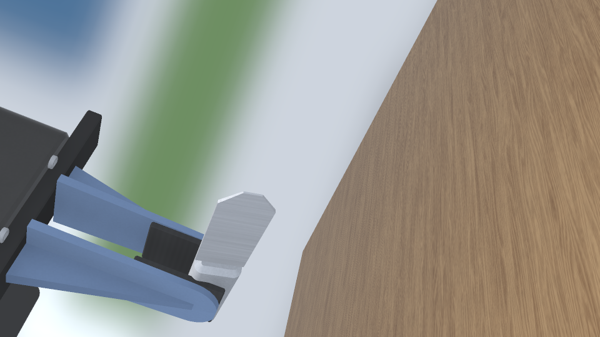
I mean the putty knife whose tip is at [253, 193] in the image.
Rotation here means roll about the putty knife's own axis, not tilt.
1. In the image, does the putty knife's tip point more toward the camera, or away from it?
Toward

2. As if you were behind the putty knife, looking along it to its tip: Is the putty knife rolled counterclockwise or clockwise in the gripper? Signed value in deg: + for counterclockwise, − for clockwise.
-13
